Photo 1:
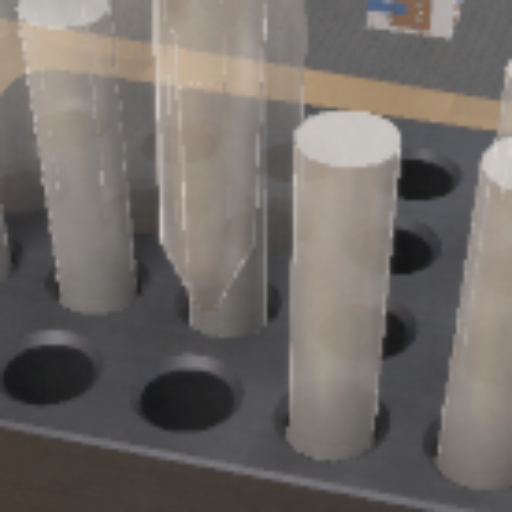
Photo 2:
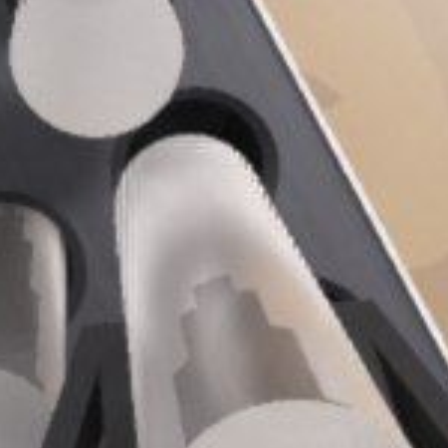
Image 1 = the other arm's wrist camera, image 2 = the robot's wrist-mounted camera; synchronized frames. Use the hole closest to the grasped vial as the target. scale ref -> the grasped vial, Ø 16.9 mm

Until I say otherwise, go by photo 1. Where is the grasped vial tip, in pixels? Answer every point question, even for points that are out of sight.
[207, 304]
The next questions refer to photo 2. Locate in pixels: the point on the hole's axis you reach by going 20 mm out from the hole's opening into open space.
[206, 207]
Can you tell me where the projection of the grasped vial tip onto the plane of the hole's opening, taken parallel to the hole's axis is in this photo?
[170, 144]
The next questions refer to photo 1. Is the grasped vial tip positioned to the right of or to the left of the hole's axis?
Right
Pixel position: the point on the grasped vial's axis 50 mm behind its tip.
[209, 52]
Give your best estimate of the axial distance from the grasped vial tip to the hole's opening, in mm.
22 mm
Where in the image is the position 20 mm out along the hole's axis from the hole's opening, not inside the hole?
[181, 313]
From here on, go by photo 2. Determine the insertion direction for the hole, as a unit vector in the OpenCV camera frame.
[-0.01, -0.17, 0.98]
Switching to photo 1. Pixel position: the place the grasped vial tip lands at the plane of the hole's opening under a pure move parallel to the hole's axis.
[211, 392]
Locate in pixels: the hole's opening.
[186, 392]
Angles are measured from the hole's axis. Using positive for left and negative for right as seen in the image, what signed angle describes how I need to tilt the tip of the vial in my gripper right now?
-2°
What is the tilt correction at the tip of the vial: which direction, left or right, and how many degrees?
Right, 2°
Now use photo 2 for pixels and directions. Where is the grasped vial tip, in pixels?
[180, 183]
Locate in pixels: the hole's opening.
[195, 170]
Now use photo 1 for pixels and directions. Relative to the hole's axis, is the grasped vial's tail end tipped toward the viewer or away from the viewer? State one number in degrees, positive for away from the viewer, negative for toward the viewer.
-2
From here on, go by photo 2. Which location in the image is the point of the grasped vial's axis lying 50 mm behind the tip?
[212, 283]
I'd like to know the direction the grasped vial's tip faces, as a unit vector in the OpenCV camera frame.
[-0.01, -0.12, 0.99]
